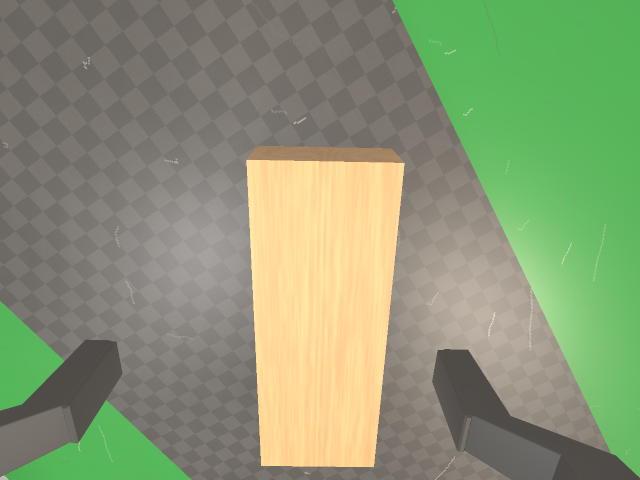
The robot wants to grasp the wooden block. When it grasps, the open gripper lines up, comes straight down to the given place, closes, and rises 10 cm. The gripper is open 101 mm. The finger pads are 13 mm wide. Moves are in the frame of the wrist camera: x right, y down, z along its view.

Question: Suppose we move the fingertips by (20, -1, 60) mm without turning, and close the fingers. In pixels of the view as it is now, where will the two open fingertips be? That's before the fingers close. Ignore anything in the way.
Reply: (225, 318) and (441, 324)

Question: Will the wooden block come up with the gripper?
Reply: Yes
